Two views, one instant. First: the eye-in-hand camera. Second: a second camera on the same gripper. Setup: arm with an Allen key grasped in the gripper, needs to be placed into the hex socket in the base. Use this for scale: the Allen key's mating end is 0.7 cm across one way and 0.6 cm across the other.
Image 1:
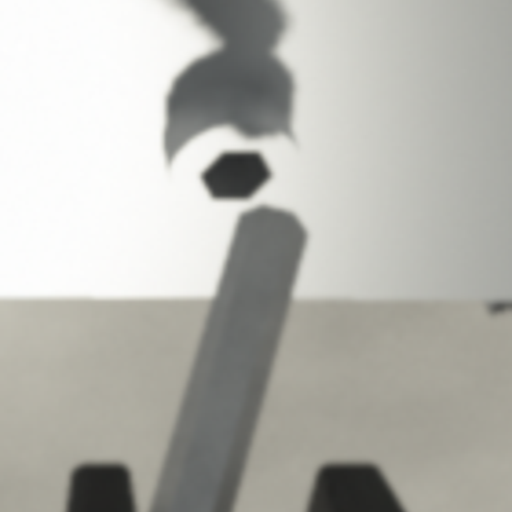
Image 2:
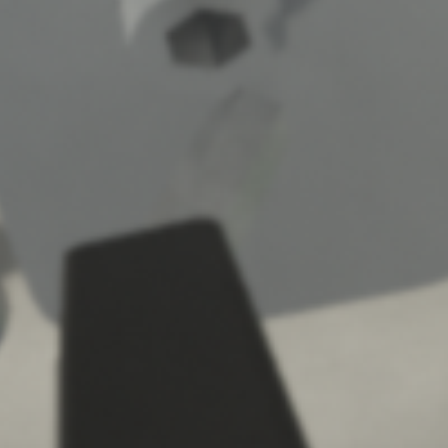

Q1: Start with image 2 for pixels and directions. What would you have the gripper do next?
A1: Swing the Allen key's tail end 21.1° right and 21.5° farther from the camera, pivoting on its tip. Shift the Allen key 1.8 mm left and 2.0 mm closer to the camera. Then guide it straight in.
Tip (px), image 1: (274, 219)
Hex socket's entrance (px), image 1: (235, 175)
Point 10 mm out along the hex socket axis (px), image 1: (253, 244)
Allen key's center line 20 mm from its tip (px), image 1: (221, 405)
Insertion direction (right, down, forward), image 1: [0.00, -0.63, 0.78]
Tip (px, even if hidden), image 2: (251, 121)
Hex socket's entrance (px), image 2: (208, 39)
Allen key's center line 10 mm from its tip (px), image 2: (220, 182)
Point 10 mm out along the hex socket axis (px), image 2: (229, 124)
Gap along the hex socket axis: 8.3 mm
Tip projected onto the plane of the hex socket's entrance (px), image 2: (233, 51)
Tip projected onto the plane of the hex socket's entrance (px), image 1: (259, 162)

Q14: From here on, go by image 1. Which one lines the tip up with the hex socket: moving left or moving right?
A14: Left

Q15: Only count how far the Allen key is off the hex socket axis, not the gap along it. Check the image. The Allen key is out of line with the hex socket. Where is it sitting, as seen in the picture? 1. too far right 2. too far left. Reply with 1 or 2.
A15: 1
